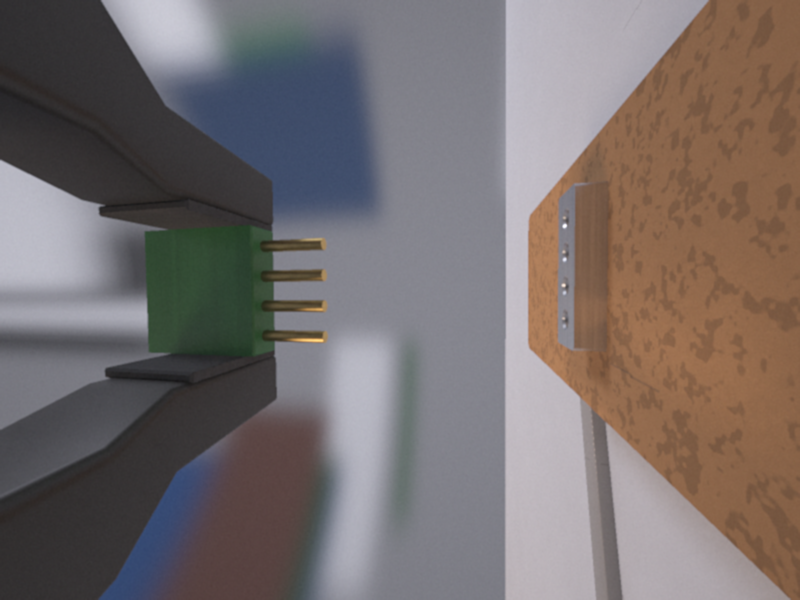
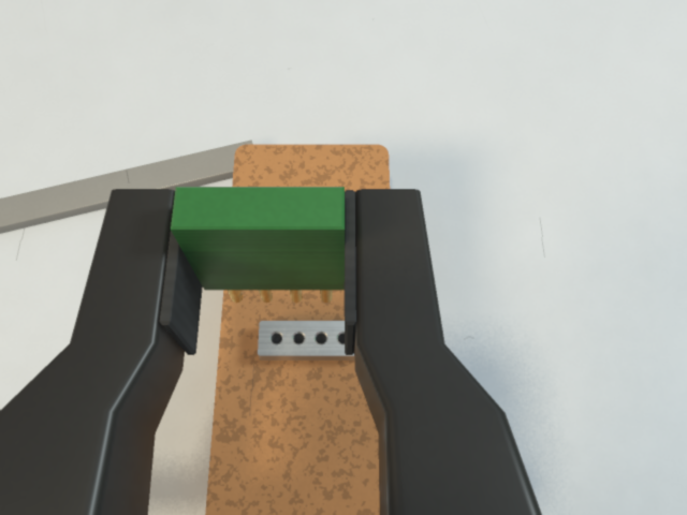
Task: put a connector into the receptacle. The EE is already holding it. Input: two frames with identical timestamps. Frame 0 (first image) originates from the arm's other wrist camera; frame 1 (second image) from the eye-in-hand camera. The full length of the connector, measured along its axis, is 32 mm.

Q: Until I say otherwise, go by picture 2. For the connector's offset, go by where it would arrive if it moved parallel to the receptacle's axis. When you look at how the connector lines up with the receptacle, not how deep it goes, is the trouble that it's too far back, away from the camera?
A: No

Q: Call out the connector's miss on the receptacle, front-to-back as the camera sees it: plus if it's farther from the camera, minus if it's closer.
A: -3.2 mm

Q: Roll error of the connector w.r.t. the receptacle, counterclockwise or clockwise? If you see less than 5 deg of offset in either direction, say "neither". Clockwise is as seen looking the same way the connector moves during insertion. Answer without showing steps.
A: neither

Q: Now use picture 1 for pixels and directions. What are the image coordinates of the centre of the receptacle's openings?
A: (565, 269)

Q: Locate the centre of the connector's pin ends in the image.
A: (324, 290)

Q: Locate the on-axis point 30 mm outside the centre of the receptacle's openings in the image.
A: (375, 273)

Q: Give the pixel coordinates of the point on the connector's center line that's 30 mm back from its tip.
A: (172, 291)

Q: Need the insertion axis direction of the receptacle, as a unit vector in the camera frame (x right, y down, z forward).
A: [0.98, 0.00, -0.21]

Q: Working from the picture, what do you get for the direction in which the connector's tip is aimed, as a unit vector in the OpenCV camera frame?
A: [0.98, 0.00, -0.21]

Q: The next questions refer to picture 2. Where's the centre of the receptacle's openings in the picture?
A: (309, 338)

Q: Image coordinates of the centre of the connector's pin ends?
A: (281, 297)

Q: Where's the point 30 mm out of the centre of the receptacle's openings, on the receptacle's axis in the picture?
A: (302, 291)

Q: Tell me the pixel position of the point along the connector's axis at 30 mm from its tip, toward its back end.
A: (260, 215)

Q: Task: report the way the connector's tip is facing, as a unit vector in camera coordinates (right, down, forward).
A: [0.00, 0.40, 0.91]

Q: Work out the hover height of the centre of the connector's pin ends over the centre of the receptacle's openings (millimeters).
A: 37.5 mm

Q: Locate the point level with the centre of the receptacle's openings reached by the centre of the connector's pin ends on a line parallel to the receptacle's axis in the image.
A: (296, 355)

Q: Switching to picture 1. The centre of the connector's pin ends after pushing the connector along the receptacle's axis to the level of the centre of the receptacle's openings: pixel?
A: (573, 288)
